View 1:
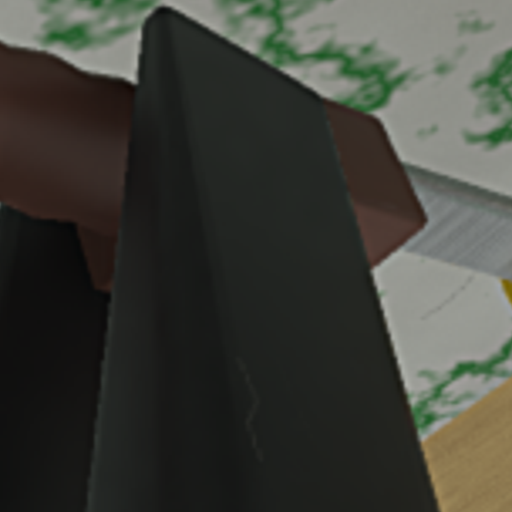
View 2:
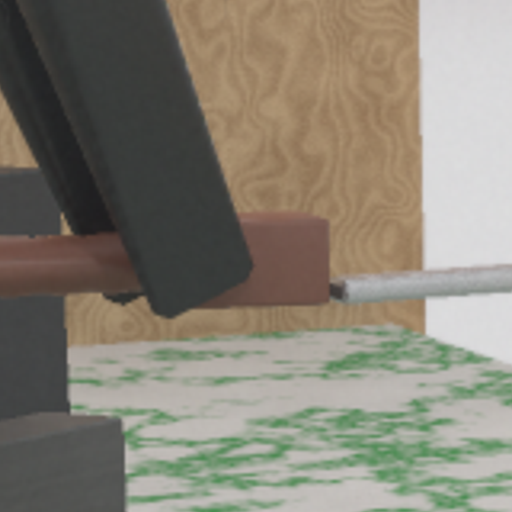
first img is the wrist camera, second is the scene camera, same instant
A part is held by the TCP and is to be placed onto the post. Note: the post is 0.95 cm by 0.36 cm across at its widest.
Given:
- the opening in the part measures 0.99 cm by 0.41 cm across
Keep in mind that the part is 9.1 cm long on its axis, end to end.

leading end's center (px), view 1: [333, 226]
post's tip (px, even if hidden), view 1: [339, 188]
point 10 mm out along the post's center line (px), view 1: [262, 165]
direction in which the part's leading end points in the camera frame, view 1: [0.76, 0.28, 0.59]
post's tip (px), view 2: [333, 290]
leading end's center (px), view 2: [313, 256]
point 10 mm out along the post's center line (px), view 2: [270, 295]
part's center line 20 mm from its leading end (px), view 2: [183, 261]
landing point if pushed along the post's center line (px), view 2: [332, 255]
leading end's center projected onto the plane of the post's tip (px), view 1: [357, 233]

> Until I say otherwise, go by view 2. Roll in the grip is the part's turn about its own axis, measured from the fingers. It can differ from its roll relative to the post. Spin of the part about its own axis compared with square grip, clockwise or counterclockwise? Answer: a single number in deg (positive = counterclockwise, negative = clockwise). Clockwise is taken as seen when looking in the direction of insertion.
0

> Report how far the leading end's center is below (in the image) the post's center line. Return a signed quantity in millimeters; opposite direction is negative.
-5

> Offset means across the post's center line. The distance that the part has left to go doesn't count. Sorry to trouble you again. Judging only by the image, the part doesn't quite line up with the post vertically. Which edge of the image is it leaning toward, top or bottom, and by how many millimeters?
Top, 5 mm

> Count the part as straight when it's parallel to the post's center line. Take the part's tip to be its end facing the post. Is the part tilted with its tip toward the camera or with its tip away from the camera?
It's tilted 3° with its tip toward the camera.

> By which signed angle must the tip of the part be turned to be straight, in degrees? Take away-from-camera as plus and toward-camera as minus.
+3°

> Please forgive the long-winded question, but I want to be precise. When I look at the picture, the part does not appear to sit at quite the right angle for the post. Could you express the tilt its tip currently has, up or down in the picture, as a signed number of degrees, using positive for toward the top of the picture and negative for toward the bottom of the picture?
-2°

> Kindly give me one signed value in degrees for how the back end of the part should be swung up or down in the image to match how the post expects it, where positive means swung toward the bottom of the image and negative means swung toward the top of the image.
+2°

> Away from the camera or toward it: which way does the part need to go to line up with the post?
away

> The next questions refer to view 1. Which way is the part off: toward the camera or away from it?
Toward the camera, 4 mm.

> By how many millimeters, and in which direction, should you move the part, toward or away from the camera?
4 mm away from the camera
